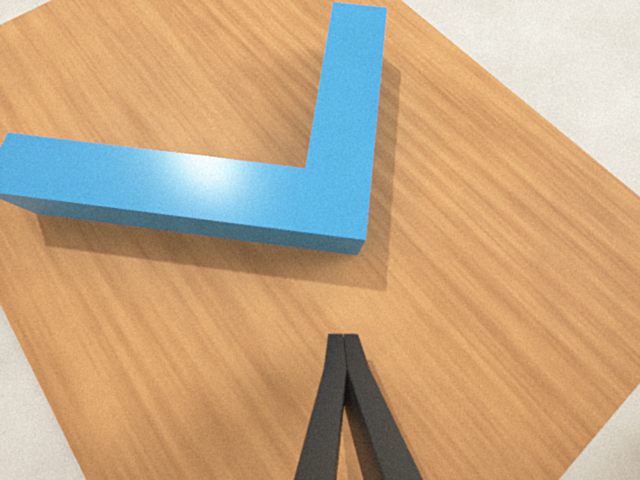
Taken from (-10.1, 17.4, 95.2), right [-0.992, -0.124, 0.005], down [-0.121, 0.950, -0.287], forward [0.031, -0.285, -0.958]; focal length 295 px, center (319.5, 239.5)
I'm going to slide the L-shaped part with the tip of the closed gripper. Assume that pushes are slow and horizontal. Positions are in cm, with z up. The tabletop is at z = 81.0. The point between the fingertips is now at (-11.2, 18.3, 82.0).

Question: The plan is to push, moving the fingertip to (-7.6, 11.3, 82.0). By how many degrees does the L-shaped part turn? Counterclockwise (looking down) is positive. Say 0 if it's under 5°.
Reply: 10

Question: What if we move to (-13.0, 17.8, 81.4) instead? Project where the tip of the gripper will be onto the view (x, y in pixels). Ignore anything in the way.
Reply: (382, 345)
